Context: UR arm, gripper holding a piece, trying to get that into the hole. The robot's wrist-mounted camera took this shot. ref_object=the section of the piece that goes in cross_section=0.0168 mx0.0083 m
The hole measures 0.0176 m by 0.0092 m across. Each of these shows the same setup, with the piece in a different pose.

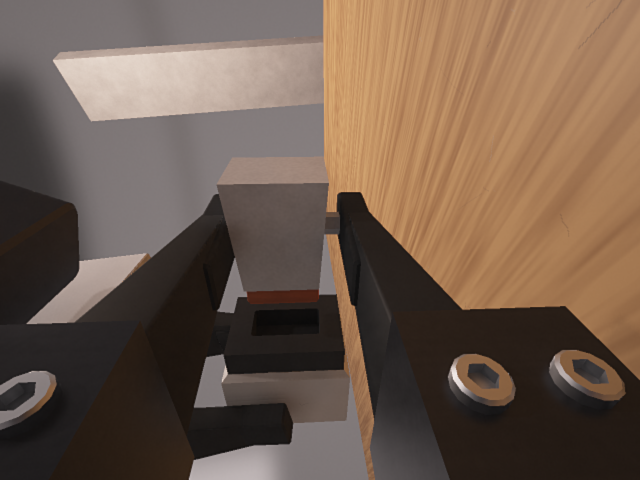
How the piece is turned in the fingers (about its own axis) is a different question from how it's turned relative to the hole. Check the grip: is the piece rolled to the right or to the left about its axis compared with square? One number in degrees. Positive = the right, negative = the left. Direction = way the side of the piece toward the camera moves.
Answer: 0.0

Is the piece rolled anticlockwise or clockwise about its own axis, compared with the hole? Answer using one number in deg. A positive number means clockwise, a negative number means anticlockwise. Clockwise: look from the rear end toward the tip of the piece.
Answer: 0.0

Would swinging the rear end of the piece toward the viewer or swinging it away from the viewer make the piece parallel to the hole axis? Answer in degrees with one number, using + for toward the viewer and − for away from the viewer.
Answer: 0.0

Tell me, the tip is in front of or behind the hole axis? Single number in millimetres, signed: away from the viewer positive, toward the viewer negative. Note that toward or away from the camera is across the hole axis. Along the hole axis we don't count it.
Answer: 0
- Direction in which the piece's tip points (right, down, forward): [-0.01, 0.85, 0.52]

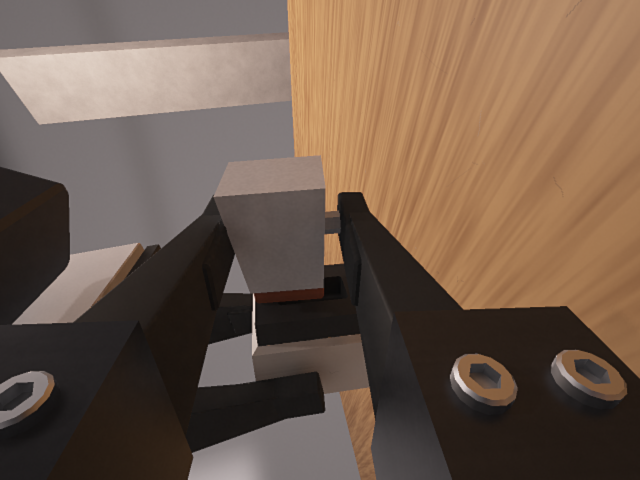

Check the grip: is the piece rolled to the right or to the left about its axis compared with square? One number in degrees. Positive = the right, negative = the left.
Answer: 0.2

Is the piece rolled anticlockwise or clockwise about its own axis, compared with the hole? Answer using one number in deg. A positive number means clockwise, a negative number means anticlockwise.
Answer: 6.3

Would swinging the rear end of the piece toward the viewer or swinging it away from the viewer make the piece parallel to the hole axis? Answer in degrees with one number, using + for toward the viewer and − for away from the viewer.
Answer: -4.6

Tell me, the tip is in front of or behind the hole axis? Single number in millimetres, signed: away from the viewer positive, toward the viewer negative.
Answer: -1
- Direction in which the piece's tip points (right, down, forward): [0.06, 0.80, 0.59]

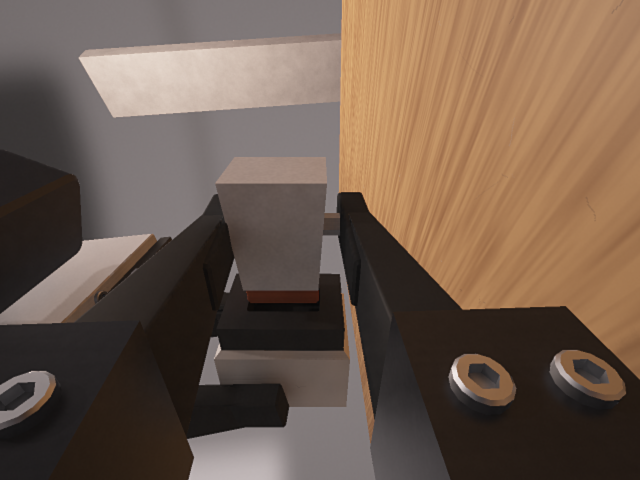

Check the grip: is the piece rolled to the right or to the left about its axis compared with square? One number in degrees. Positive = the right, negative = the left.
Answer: -2.9

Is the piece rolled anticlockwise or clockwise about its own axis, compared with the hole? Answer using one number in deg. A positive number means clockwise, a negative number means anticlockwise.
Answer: 0.0

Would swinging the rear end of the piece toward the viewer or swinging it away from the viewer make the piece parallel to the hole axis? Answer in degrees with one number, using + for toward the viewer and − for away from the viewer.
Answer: 0.1

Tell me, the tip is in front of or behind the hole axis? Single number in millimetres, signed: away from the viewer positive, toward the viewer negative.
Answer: 0
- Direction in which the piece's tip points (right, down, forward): [0.00, 0.85, 0.52]

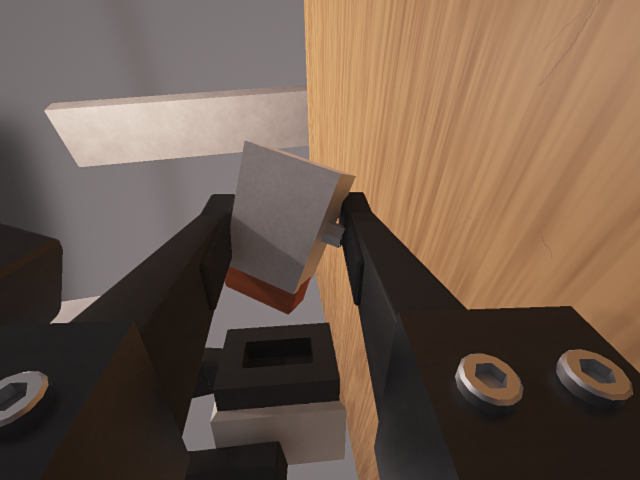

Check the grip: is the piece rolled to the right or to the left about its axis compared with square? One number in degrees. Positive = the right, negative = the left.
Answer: -20.2

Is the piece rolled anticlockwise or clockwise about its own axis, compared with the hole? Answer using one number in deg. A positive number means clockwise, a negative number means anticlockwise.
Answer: 24.3

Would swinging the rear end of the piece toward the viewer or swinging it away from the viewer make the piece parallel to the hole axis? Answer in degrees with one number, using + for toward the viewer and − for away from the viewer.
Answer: 6.1

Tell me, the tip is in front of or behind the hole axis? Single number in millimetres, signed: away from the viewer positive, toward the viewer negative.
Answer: 0
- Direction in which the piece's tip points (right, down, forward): [-0.31, 0.92, 0.25]

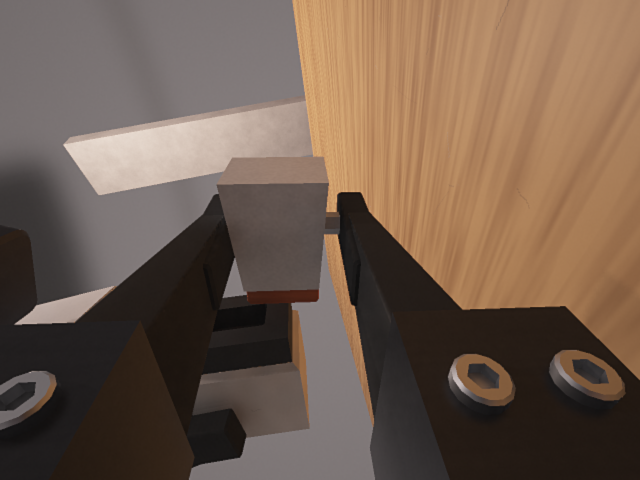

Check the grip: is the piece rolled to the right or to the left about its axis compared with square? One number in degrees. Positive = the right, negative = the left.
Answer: 0.0

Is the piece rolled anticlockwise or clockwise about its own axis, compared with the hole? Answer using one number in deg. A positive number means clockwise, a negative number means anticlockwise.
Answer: 1.9

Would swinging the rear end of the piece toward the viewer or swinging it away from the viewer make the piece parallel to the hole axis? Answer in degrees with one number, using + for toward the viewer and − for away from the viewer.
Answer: -10.1
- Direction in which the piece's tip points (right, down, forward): [-0.01, 0.85, 0.52]

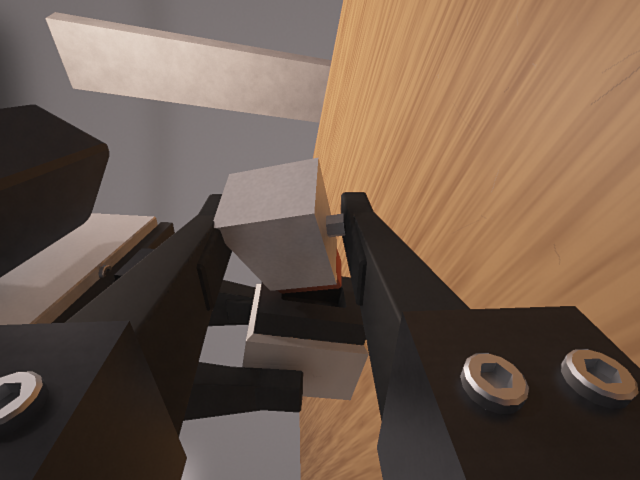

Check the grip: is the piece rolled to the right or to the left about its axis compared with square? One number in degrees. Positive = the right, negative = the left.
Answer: -5.3

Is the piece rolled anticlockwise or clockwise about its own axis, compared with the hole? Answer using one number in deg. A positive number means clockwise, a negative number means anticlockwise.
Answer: 6.3

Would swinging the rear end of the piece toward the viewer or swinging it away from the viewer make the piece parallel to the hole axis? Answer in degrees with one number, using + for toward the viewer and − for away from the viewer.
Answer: -27.0

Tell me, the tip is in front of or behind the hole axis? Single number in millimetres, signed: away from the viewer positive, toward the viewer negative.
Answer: 0
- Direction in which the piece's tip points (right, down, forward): [0.25, 0.61, 0.75]

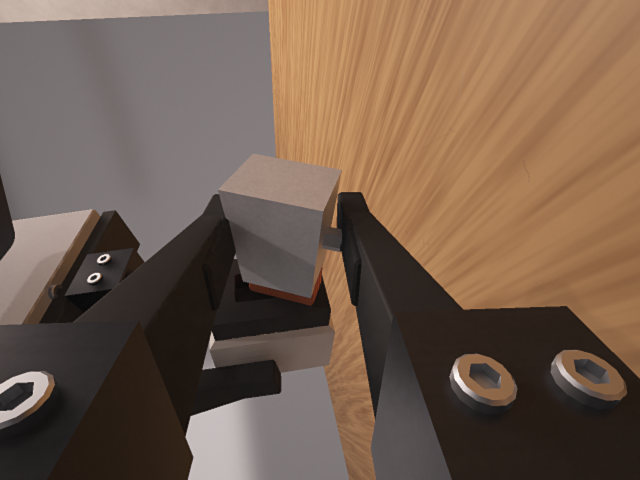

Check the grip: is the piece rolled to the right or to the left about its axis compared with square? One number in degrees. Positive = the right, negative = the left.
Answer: -17.9

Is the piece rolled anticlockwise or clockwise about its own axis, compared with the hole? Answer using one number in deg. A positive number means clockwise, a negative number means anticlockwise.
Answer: 26.3

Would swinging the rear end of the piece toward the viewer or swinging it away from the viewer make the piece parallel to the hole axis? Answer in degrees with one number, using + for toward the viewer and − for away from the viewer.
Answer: 2.8

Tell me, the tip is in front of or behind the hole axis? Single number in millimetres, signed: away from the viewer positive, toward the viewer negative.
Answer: -2
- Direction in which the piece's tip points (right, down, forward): [-0.06, 0.75, 0.66]

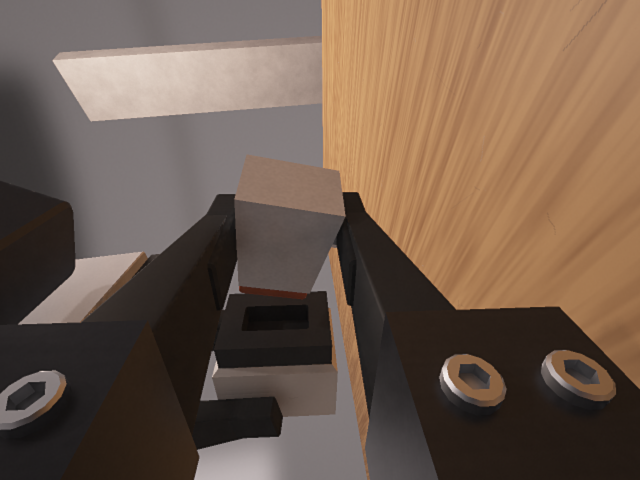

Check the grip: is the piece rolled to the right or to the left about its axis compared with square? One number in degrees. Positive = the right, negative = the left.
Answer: -1.3

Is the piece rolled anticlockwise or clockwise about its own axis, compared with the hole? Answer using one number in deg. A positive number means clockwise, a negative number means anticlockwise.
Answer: 0.0

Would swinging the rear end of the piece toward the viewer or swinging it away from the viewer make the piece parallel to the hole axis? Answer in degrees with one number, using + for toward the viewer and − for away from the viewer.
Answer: -13.9

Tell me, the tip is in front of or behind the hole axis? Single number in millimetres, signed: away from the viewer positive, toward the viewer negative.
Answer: 2
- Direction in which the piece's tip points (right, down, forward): [-0.21, 0.71, 0.67]
